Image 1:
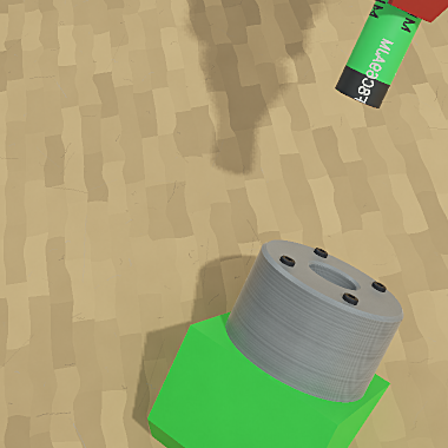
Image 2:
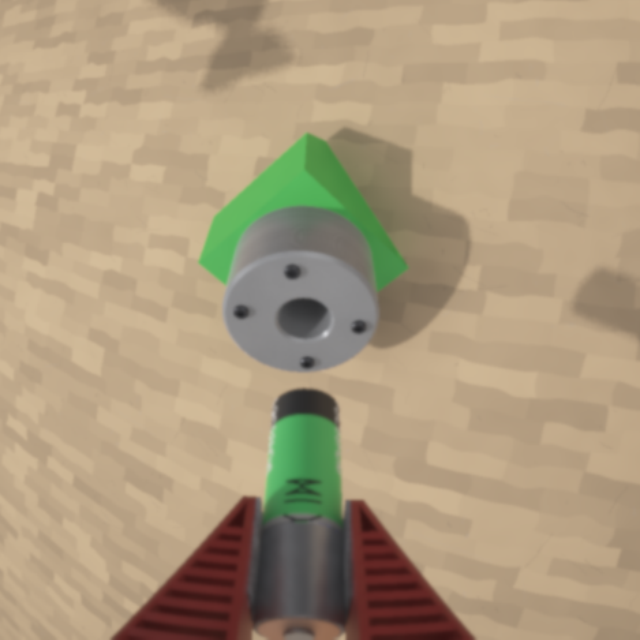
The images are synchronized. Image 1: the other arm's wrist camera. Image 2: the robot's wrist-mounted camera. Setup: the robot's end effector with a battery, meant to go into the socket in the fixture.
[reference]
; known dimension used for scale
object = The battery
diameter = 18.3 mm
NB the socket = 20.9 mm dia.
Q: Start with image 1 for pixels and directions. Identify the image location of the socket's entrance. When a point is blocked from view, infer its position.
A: [334, 275]

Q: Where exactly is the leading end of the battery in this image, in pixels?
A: [356, 99]

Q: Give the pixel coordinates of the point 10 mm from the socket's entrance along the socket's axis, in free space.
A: [344, 253]

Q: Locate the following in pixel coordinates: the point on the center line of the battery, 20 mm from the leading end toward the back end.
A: [379, 50]

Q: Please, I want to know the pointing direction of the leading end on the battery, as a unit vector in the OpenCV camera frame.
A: [-0.40, 0.90, 0.18]

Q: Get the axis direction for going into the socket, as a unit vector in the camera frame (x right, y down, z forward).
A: [-0.40, 0.90, 0.18]

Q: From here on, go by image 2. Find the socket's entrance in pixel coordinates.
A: [304, 320]

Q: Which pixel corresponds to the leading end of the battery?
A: [306, 409]

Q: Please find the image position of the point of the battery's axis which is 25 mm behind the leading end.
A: [303, 482]

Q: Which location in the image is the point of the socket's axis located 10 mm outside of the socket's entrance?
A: [303, 337]

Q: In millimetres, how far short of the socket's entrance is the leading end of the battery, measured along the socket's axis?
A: 67.7 mm

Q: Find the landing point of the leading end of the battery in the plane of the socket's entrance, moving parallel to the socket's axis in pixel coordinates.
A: [310, 271]

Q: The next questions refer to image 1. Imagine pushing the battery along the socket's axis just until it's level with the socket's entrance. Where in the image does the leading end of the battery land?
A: [281, 256]

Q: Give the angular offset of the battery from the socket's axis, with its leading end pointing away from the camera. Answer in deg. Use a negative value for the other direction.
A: 0

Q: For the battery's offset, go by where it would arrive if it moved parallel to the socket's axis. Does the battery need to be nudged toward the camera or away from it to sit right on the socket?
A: Away from it

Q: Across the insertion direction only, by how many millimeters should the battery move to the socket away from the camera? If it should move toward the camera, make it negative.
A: +9.4 mm

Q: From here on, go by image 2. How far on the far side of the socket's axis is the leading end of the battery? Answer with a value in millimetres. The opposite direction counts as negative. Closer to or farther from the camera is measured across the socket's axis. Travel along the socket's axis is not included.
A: -23.4

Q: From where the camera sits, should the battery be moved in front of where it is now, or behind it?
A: behind
